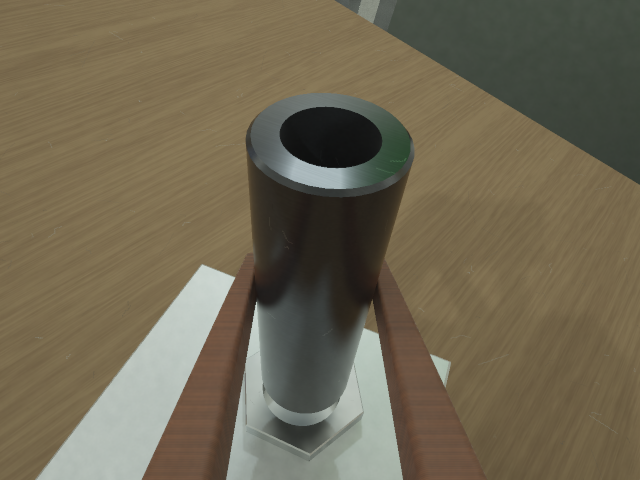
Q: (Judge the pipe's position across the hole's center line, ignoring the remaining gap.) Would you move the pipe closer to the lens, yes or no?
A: No
